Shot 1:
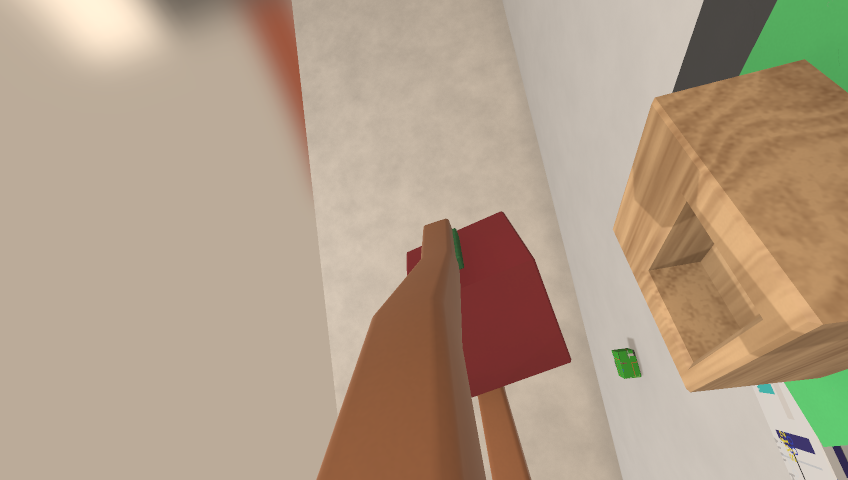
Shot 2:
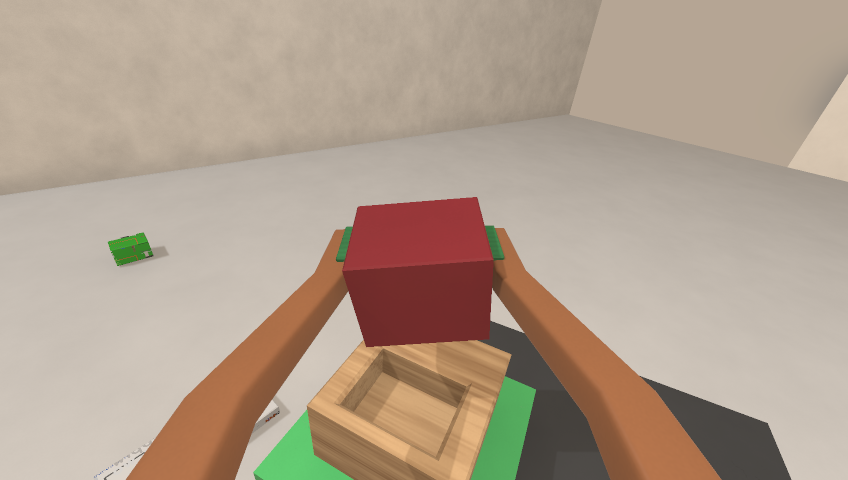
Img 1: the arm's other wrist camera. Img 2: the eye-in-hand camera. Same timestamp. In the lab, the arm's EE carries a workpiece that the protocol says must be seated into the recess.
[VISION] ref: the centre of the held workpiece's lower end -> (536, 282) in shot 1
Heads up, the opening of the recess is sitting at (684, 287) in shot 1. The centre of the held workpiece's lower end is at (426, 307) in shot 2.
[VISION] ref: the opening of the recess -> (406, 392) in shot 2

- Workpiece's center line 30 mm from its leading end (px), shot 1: (463, 311)
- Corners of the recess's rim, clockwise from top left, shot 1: (681, 199), (754, 314), (687, 362), (643, 271)
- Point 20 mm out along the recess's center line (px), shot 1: (622, 297)
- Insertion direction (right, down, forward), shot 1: [0.96, -0.20, -0.18]
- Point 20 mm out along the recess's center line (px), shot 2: (408, 365)
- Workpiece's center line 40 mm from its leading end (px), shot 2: (417, 235)
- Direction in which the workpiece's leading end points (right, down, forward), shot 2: [0.08, 0.78, 0.62]
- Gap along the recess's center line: 47.0 mm
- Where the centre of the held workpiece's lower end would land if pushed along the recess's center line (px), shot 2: (418, 377)
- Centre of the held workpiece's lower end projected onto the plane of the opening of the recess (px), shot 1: (671, 258)
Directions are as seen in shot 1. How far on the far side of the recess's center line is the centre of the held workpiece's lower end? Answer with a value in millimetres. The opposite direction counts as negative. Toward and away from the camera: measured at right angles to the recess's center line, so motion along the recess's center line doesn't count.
3.0
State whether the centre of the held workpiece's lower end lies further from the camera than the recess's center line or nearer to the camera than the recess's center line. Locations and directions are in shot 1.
Further
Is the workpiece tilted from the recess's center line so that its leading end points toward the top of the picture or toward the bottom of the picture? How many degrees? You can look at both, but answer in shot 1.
Up, 12°
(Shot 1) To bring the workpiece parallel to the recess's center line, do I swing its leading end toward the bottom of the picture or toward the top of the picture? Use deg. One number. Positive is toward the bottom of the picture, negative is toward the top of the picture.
12
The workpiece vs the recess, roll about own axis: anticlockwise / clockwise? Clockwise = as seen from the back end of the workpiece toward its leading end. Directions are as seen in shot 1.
Anticlockwise
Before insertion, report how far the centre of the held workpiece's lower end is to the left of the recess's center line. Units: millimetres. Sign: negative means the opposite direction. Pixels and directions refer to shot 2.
-5.3
